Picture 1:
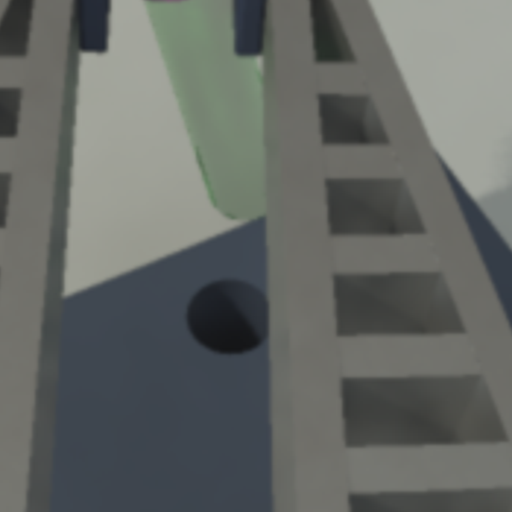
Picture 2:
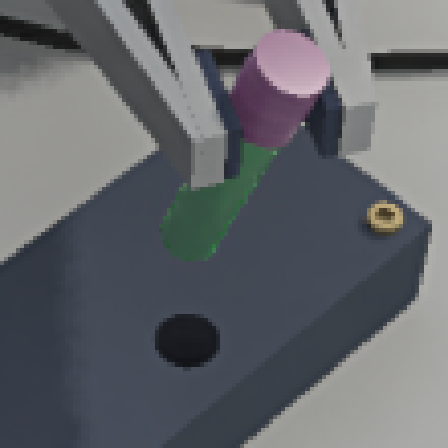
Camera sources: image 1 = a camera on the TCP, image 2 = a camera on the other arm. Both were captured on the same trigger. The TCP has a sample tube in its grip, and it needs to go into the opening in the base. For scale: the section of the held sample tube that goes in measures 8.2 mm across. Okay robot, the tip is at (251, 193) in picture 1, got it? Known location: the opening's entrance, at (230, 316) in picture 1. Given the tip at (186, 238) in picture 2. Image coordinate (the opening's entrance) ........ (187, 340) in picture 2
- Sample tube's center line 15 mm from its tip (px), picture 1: (217, 84)
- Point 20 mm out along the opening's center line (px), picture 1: (239, 222)
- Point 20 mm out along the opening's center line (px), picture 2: (190, 256)
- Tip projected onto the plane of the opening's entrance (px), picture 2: (182, 343)
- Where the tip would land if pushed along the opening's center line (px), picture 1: (238, 313)
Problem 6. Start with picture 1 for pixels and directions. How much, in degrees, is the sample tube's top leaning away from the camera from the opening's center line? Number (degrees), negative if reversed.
8
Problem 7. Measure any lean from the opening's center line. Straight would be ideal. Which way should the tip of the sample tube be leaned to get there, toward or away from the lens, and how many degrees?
Away from the lens, 8°
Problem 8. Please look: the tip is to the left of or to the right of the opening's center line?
Right
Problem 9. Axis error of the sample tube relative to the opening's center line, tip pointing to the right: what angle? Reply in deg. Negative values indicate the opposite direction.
16
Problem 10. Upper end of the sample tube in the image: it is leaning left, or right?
left
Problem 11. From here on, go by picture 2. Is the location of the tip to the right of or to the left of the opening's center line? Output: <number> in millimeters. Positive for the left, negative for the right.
1
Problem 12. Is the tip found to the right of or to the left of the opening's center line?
Left
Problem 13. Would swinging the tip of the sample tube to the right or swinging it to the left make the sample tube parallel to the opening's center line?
Right
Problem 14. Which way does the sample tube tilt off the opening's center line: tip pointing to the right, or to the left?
Left
